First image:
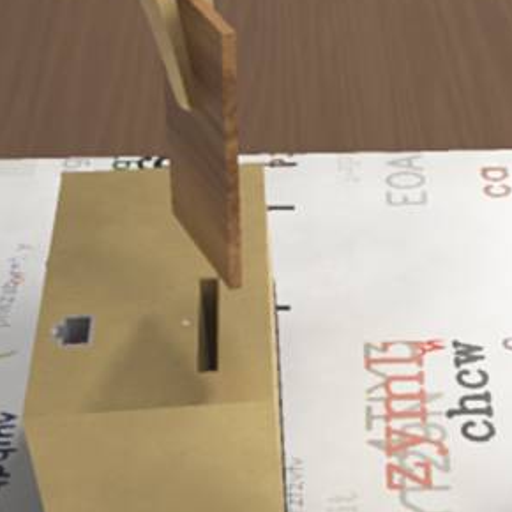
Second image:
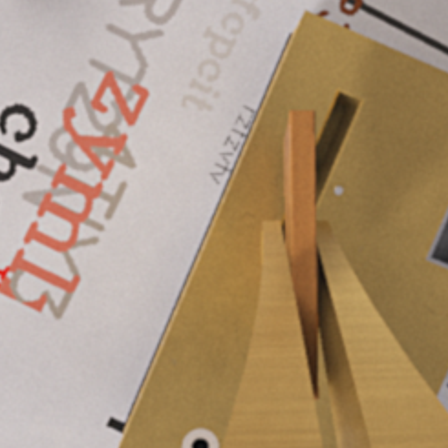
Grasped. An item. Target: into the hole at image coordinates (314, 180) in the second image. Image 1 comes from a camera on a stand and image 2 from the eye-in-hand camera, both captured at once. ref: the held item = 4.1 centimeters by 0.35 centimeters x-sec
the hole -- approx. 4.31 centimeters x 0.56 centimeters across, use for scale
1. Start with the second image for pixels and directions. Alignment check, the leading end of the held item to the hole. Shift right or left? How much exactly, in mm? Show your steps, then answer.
Tip at [293, 234], hole at [314, 180]
Gap along the axis ≈ 15.8 mm
Pushed straight in, it lands at [288, 229]
Its miss has a component of 25.4 px left
Scale that way ≈ 4.24 px/mm
Offset = 25.4 / 4.24 = 6.0 mm
So: 6.0 mm right
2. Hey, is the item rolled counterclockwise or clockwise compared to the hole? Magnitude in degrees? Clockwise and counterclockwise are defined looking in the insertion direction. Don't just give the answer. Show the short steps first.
Across its tip, its midline runs from [285, 234] to [301, 234]
Matched to the hole, that would run from [285, 231] to [300, 237]
So it's rolled about 24° counterclockwise
So: 24 degrees counterclockwise
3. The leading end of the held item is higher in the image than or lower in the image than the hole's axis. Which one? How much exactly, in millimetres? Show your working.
Tip at [293, 234], hole at [314, 180]
Gap along the axis ≈ 15.8 mm
Pushed straight in, it lands at [288, 229]
Its miss has a component of 48.8 px down in the image
Scale that way ≈ 4.23 px/mm
Offset = 48.8 / 4.23 = 11.5 mm
So: 11.5 mm lower
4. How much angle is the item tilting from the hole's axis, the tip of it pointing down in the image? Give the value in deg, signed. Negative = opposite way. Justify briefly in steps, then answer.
Tip at [293, 234]
50 mm back along its center line: [299, 245]
If it were straight, that would be at [313, 259]
The difference has a component of 13.3 px up in the image
At about 5.89 px/mm, that's 13.3 / 5.89 = 2.3 mm
Its back end leans asin(2.3 / 50) = 3° that way, so its tip points down in the image
So: 3
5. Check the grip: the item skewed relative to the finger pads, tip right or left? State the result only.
Right
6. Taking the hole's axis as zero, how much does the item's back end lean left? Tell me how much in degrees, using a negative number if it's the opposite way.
3
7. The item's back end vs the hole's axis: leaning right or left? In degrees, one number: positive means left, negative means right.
3
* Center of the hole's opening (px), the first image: [207, 322]
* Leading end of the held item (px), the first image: [206, 249]
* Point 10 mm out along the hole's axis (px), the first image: [204, 293]
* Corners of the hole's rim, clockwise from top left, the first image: [198, 278], [217, 276], [217, 370], [196, 371]
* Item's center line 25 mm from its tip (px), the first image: [202, 175]
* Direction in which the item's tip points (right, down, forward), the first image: [-0.08, 0.75, 0.66]
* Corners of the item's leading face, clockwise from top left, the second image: [284, 141], [300, 141], [302, 327], [286, 327]
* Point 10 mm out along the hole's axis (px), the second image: [318, 181]
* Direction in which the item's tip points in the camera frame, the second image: [-0.01, -0.02, 1.00]
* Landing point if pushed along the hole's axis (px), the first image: [211, 294]
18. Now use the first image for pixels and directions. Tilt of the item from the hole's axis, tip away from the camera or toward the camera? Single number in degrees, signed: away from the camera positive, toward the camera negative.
2
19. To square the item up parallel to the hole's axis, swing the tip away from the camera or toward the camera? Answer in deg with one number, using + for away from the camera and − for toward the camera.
-2
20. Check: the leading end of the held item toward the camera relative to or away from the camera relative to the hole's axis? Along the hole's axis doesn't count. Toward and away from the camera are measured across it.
Away
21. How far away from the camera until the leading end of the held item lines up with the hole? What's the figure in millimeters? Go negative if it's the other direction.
-12.9
